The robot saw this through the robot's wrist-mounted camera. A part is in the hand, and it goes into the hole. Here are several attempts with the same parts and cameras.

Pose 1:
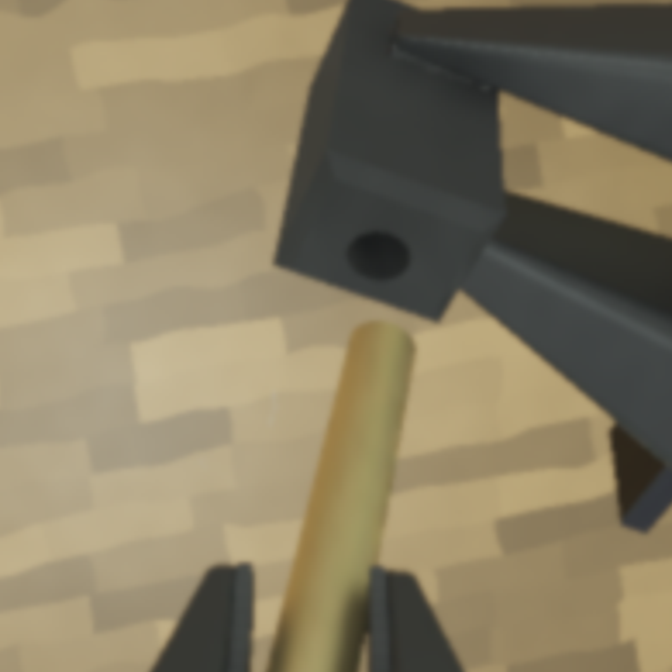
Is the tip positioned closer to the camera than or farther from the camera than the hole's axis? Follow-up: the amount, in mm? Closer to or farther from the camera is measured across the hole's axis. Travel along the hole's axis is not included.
Farther, 0.3 mm
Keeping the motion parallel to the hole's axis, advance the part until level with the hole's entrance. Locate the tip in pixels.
(389, 259)

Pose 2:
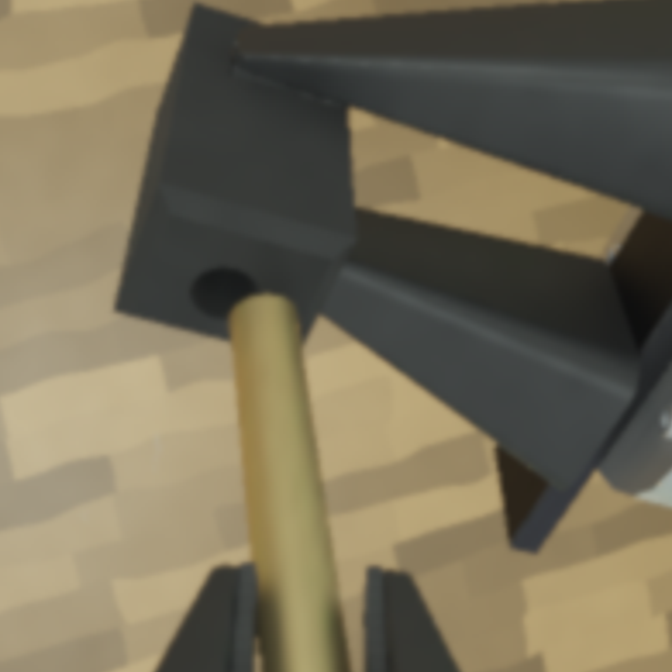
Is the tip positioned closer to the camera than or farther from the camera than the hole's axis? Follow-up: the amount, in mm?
Closer, 0.4 mm
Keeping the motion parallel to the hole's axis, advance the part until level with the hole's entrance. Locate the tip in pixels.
(264, 294)

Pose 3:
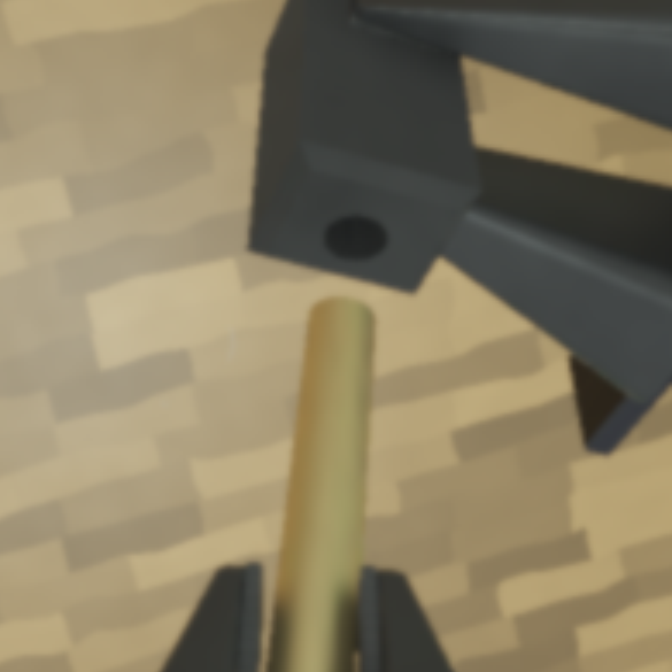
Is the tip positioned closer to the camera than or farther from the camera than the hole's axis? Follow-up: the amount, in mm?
Closer, 2.2 mm
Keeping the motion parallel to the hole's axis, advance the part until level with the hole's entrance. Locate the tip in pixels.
(341, 227)

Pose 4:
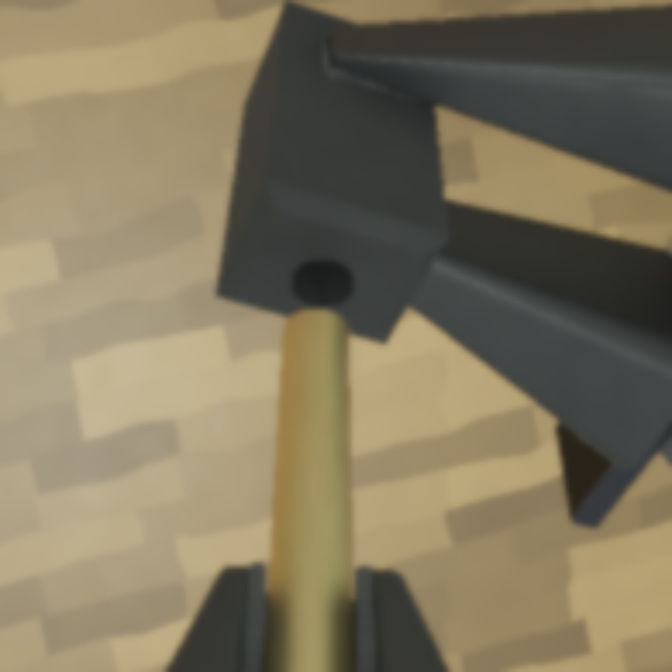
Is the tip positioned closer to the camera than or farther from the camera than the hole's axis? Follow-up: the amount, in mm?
Closer, 2.4 mm
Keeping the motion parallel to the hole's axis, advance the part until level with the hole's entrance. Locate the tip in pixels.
(318, 270)
